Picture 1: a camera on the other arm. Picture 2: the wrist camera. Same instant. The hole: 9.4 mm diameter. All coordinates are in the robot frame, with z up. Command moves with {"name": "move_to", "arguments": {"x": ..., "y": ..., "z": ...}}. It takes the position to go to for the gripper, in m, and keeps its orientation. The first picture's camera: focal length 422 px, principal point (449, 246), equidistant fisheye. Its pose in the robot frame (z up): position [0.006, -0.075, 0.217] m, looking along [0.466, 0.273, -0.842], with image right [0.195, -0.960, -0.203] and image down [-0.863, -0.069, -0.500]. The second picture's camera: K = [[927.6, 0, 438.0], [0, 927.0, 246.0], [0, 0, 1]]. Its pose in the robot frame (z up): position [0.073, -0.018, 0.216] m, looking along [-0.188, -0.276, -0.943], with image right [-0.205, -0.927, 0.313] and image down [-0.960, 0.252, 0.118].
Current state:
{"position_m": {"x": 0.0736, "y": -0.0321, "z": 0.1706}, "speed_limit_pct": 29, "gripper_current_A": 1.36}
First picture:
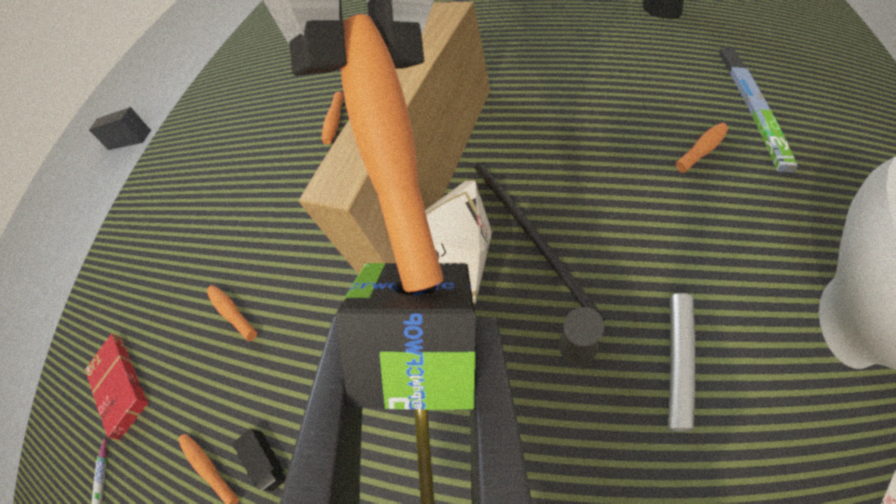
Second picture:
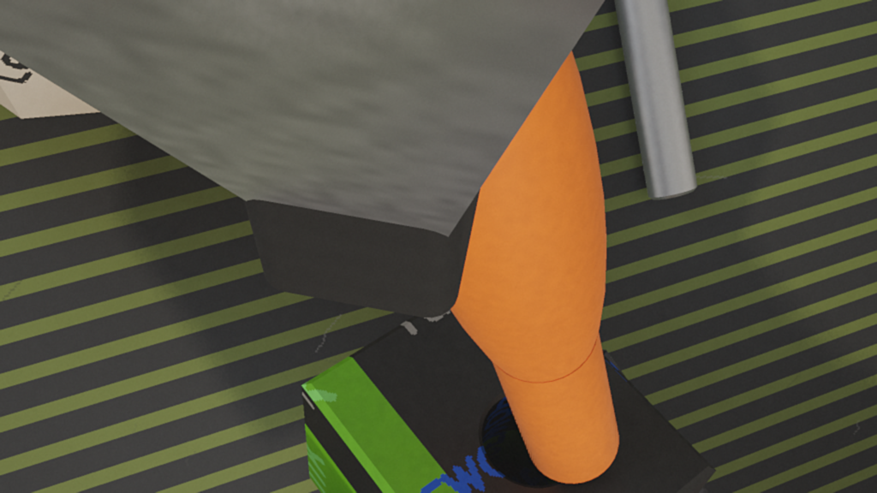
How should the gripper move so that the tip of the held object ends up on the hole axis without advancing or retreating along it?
{"name": "move_to", "arguments": {"x": 0.0752, "y": -0.0294, "z": 0.1690}}
